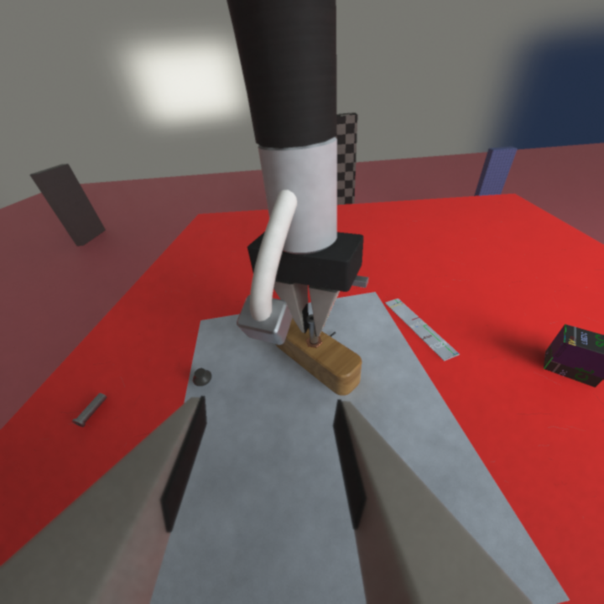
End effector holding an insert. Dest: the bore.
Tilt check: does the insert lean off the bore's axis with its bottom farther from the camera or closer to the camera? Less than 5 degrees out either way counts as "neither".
neither
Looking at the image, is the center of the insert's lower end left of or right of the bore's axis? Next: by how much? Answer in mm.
0.2 mm right
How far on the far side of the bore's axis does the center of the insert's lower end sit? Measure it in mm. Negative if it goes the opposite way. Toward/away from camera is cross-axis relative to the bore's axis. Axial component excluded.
-0.3
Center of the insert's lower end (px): [314, 340]
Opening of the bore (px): [313, 341]
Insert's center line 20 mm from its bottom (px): [313, 327]
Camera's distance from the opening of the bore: 30.5 cm
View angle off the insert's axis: 43.4 degrees
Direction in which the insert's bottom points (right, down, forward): [0.08, 0.77, 0.63]
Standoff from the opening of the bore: 1.2 mm
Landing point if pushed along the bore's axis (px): [314, 341]
